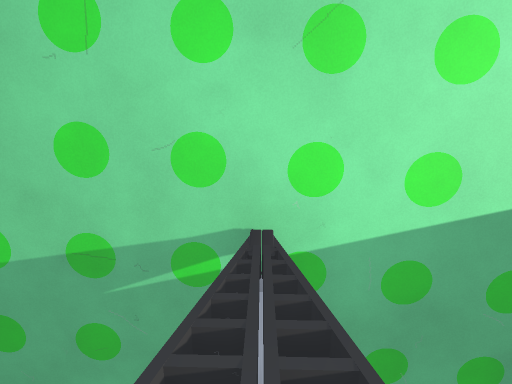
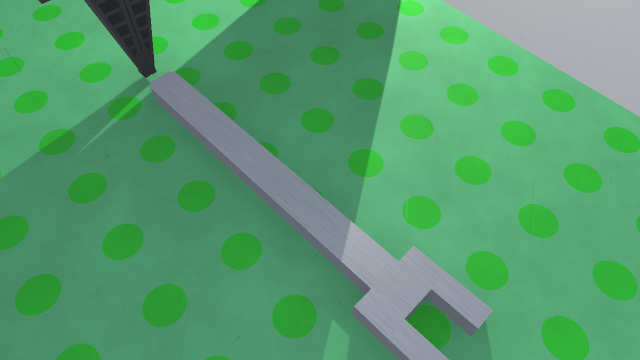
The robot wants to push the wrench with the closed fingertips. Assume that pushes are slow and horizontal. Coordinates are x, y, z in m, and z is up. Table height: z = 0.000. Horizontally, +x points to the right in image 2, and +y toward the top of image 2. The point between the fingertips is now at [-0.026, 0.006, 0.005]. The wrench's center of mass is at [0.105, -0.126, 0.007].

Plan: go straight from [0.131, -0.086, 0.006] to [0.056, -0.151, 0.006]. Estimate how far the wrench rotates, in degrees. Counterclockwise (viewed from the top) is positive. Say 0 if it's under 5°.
25
